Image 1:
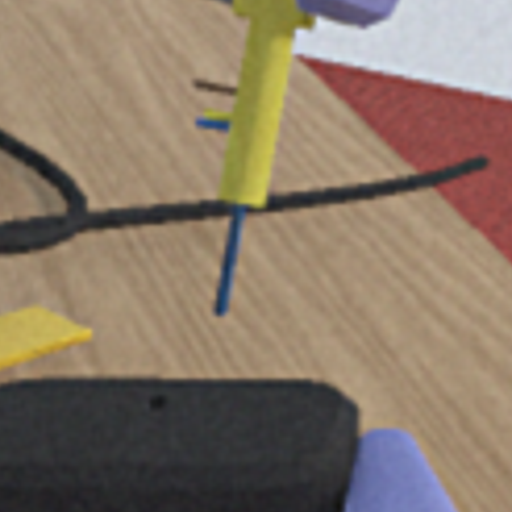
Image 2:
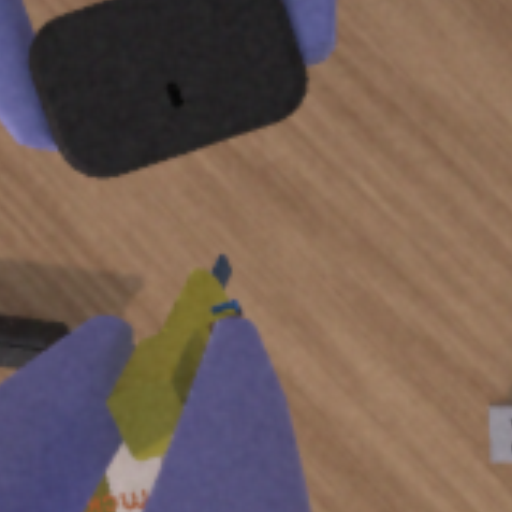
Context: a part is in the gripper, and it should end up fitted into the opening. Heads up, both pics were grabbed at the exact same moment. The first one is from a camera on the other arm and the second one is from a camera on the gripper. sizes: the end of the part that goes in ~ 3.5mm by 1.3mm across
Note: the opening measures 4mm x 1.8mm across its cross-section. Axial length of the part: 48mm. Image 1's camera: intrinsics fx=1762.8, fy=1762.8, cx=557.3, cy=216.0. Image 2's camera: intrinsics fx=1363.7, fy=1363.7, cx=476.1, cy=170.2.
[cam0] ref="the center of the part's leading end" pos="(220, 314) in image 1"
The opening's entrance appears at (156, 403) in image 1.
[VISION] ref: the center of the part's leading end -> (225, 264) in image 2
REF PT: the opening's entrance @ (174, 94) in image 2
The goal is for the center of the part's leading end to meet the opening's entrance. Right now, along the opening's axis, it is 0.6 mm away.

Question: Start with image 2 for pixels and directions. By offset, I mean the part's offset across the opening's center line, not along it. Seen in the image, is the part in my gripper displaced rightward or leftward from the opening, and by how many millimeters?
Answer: Rightward, 7 mm
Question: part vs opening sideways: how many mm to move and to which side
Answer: 7 mm, left
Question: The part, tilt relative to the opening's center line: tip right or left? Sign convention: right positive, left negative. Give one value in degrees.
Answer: 6
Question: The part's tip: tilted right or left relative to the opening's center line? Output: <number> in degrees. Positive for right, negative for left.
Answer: 6
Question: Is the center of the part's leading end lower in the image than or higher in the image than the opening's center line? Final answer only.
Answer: Lower
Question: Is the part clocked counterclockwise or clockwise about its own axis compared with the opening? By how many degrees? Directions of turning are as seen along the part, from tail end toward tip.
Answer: Unclear from this view: probably between 6 degrees clockwise and 26 degrees counterclockwise. I'd look again from closer, or from another side.
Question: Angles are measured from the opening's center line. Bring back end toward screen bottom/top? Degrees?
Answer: Toward screen top, 16°
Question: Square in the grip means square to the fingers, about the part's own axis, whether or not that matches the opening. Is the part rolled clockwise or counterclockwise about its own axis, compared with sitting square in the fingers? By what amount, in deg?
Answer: Unclear from this view: probably between 1 degree clockwise and 31 degrees counterclockwise. A closer look or another angle would help.
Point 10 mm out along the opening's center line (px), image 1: (151, 303)
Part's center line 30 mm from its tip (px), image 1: (269, 45)
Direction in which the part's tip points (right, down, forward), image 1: [-0.18, 0.98, 0.02]
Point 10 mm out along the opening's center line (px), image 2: (165, 95)
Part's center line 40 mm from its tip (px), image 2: (166, 390)
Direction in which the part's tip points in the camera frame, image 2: [0.01, -0.32, 0.95]
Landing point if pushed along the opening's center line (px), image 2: (225, 263)
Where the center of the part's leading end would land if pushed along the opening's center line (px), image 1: (220, 319)
